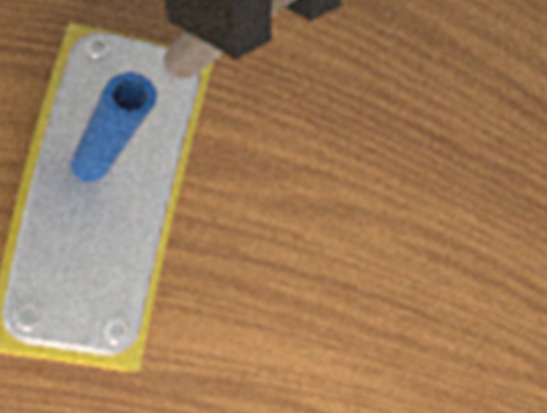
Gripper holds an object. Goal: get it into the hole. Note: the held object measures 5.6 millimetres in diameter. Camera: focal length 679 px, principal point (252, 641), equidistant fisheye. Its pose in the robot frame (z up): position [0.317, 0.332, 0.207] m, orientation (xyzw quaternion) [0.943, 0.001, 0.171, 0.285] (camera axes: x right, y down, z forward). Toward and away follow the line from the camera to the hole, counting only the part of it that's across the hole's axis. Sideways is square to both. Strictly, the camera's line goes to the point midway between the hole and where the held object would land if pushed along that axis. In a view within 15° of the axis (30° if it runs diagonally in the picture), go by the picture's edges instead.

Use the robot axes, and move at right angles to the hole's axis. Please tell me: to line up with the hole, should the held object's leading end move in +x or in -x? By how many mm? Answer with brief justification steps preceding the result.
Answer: Move right ≈ -3.8 mm, along [0.90, -0.43, 0.05]
Move away from the camera ≈ -1.1 mm, along [0.43, 0.89, -0.17]
x: -3.8 × 0.9 + -1.1 × 0.43 = -3.9 mm
Answer: 3.9 mm -x

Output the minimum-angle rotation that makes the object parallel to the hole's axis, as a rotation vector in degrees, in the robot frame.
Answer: [-5, -2, 1]

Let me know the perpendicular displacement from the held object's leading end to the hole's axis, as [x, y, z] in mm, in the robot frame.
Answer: [-3.9, 0.6, 0.0]

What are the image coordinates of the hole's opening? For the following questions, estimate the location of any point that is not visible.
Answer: (130, 94)

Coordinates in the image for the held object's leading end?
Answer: (181, 62)

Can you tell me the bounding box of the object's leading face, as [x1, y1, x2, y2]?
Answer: [162, 45, 201, 79]

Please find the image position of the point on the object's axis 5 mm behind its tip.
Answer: (193, 51)

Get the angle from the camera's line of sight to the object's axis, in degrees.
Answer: 26

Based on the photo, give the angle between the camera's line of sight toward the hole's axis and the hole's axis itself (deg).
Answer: 25

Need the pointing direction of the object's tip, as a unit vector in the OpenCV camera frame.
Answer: [-0.40, -0.45, 0.80]

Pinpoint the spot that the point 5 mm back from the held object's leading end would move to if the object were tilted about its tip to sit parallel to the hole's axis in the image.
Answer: (192, 48)

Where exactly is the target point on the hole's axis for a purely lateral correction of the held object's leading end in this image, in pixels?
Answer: (154, 55)

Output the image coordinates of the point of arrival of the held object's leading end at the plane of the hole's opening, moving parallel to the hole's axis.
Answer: (154, 100)
